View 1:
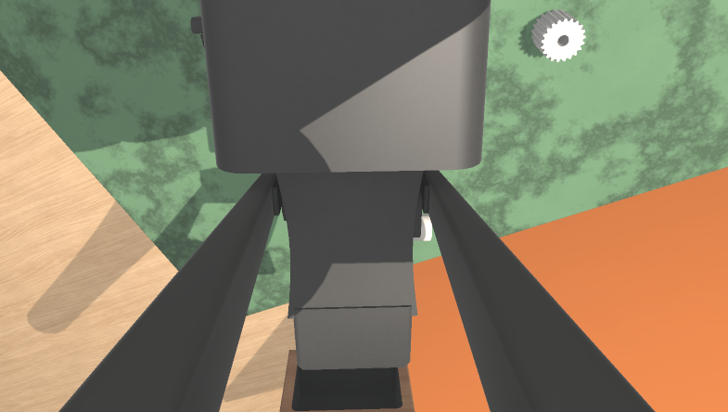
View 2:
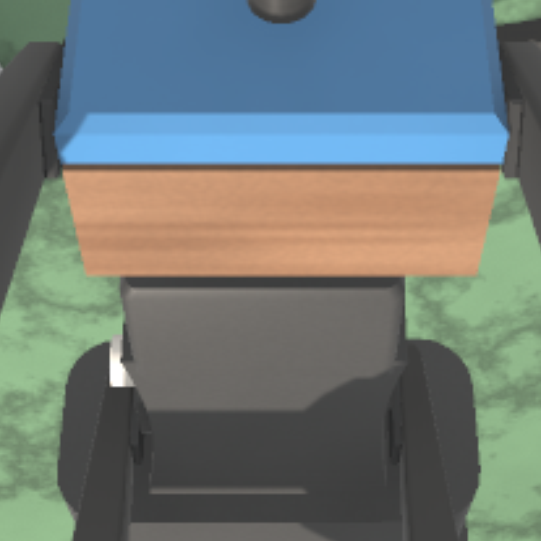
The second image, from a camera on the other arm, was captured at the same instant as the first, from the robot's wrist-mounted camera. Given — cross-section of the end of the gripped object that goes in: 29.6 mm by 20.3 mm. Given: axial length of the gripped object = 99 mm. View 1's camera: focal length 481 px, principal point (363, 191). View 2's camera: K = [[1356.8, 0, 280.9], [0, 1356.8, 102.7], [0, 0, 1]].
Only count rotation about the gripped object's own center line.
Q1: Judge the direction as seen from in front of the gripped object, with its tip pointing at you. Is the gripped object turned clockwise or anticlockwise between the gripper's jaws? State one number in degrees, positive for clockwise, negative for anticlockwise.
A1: 0
